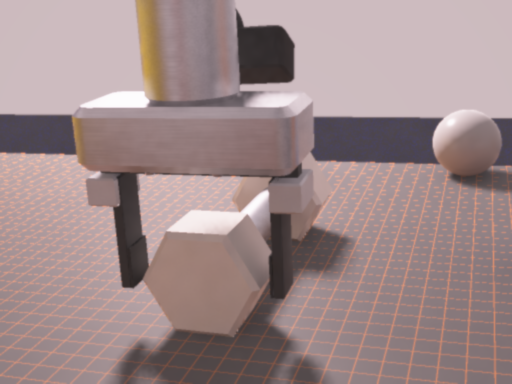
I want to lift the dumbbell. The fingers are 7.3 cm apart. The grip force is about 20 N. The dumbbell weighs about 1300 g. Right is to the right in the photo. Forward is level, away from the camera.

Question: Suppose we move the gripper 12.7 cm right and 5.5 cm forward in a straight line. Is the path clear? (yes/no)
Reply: no
